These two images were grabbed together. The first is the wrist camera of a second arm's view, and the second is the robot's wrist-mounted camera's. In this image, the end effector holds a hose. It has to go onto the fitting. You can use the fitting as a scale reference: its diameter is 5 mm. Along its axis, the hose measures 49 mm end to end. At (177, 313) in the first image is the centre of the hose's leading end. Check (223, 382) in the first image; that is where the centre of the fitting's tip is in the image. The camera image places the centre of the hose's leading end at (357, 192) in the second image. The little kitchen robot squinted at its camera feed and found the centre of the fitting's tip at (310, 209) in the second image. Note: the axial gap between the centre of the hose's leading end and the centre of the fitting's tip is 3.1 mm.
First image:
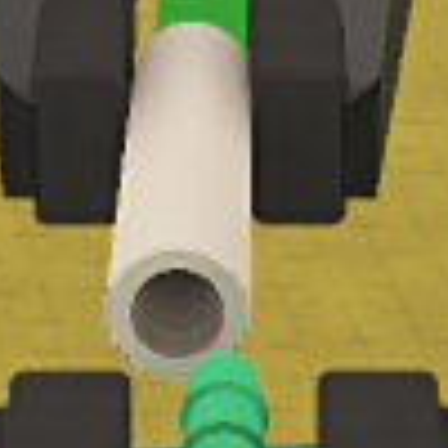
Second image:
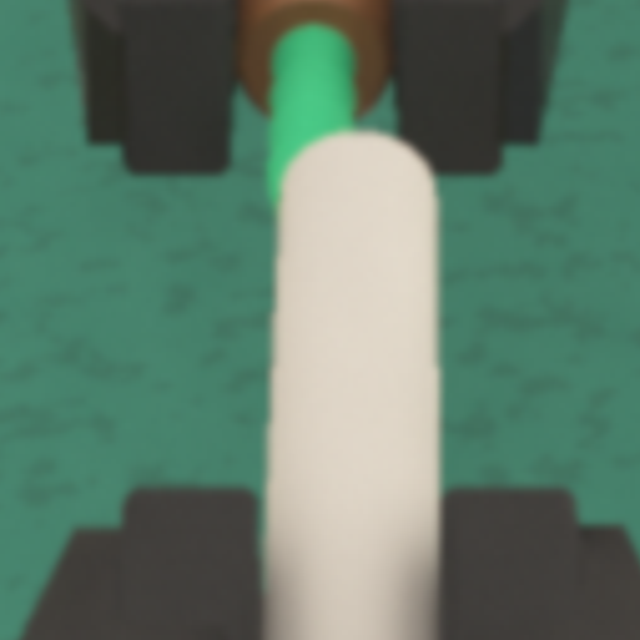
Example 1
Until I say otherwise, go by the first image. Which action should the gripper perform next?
Tilt the hose's tail end 7° toward the viewer, pivoting on its leading end. Shift the hose 2.7 mm to the right and 2.7 mm away from the viewer. Then slide it straight on.
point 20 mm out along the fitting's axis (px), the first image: (223, 226)
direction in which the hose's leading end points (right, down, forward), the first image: [-0.01, 0.28, -0.96]
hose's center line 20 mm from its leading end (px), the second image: (354, 426)
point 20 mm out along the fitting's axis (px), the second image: (305, 398)
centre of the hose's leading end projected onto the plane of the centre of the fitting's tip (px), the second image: (358, 165)
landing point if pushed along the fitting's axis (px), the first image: (176, 339)
